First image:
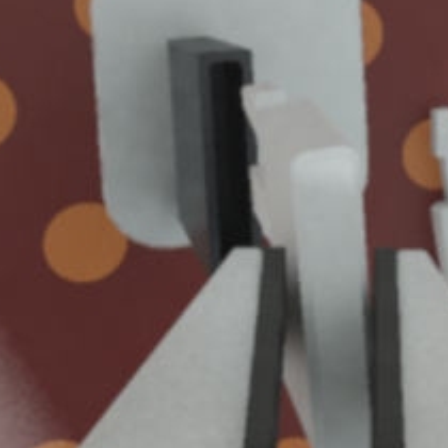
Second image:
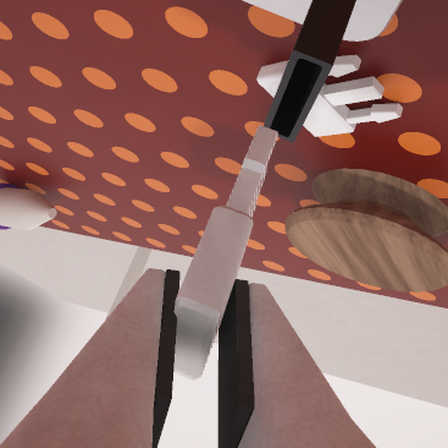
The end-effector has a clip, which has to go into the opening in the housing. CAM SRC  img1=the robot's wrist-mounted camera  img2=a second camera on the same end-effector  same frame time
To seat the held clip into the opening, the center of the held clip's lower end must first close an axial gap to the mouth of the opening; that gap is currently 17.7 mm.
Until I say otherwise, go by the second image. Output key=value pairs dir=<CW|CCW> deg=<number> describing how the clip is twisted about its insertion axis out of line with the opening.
dir=CCW deg=4
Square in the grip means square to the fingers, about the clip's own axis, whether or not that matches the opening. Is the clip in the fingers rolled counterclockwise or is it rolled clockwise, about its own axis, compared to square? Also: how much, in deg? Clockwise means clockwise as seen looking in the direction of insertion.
Counterclockwise, 6°
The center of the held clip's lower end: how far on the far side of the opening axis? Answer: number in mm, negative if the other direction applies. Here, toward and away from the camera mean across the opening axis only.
+0.4
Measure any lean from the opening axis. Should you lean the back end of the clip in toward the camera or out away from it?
away
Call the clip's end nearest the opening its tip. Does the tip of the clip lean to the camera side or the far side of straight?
It leans to the far side, by 10°.
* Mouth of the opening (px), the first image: (231, 168)
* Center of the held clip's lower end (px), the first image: (266, 184)
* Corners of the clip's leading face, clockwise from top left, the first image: (241, 86), (271, 82), (289, 277), (260, 283)
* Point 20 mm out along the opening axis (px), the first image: (254, 193)
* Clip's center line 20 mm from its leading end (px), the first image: (298, 244)
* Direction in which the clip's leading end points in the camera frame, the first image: [-0.34, -0.22, 0.91]
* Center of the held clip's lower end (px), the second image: (256, 170)
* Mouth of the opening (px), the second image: (293, 101)
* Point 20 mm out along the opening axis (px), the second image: (262, 182)
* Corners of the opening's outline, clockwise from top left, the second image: (298, 56), (323, 66), (288, 138), (268, 130)
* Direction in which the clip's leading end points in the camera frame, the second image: [0.30, -0.75, 0.59]
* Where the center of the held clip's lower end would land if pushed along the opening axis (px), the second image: (284, 99)
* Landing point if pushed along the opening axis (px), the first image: (244, 164)
